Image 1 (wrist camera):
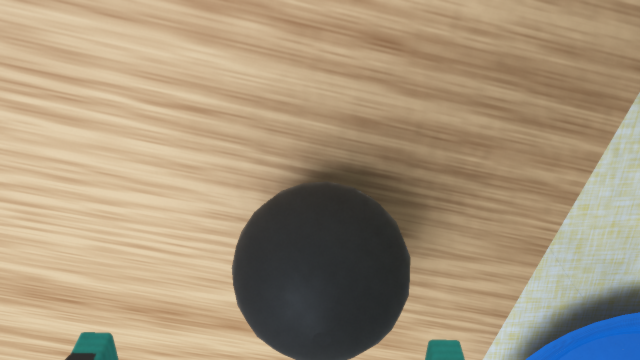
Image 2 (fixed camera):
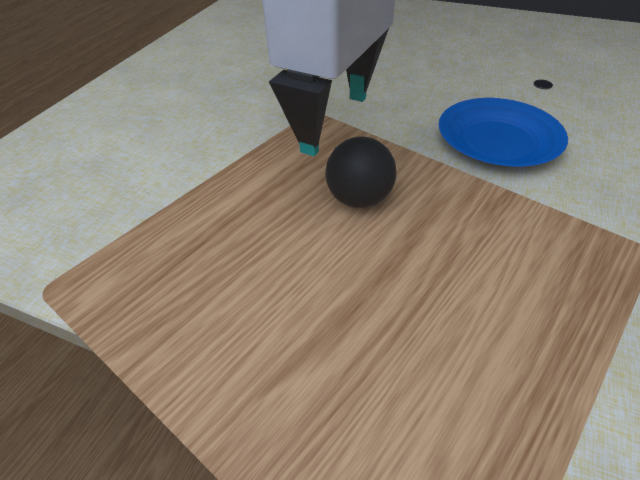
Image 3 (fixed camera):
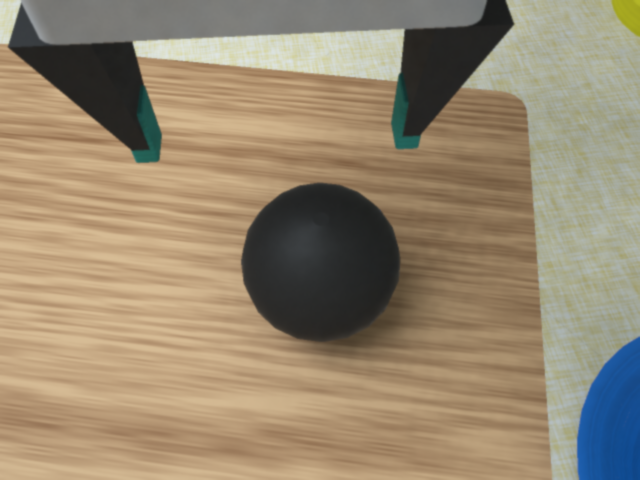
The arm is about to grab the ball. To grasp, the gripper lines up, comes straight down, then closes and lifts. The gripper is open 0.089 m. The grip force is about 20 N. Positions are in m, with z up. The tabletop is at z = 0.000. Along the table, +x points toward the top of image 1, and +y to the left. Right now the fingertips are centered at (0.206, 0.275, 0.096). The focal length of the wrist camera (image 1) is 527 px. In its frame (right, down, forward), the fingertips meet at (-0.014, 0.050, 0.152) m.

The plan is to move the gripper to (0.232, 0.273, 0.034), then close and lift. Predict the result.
The fingers miss it, and close on air.

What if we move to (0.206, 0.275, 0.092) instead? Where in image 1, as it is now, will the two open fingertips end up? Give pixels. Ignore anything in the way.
(121, 338) and (422, 344)

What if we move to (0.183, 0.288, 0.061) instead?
(125, 317) and (366, 323)

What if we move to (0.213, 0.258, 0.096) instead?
(171, 333) and (486, 340)

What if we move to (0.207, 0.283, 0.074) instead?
(115, 294) and (389, 300)
